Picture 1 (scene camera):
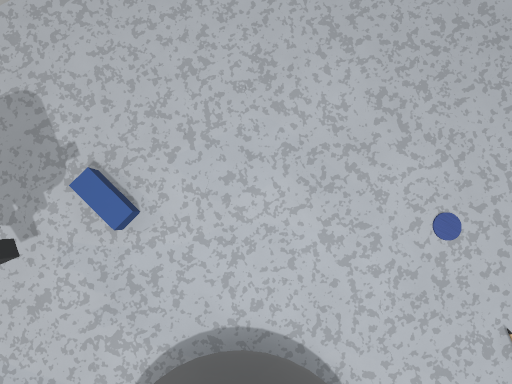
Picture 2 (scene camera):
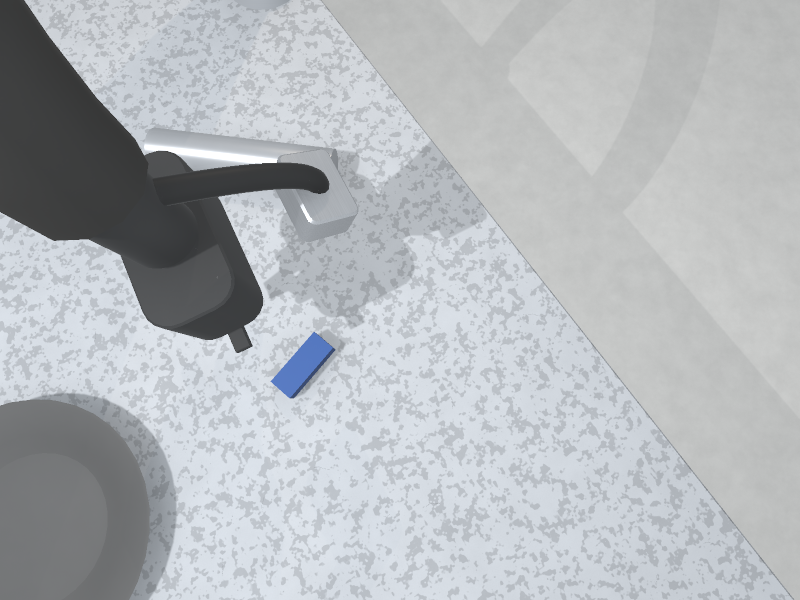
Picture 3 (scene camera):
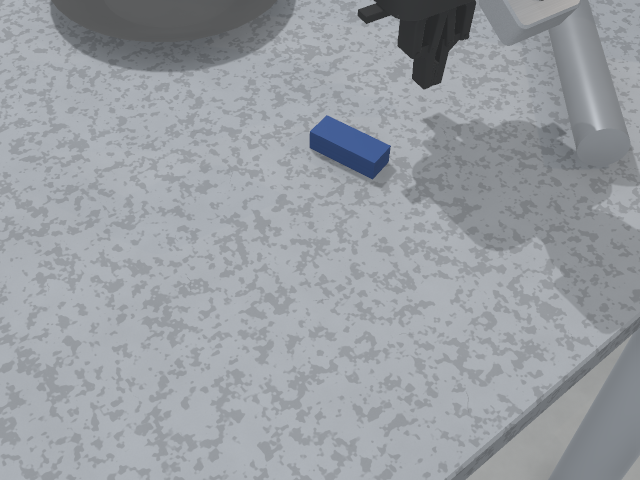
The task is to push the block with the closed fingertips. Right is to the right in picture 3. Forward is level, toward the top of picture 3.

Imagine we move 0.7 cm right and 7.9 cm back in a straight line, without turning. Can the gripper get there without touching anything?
Yes.
